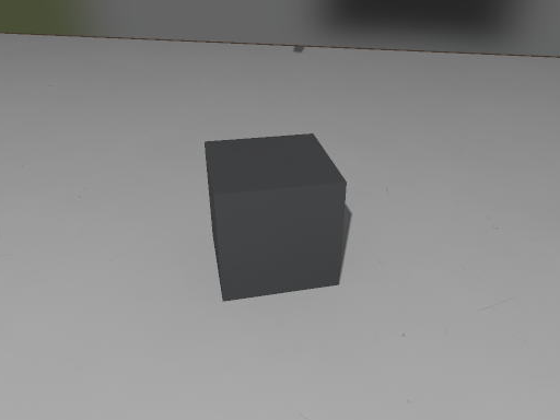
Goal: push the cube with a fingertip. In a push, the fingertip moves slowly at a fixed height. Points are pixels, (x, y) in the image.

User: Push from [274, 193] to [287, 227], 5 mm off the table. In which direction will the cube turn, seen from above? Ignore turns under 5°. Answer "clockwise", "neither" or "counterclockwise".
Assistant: clockwise
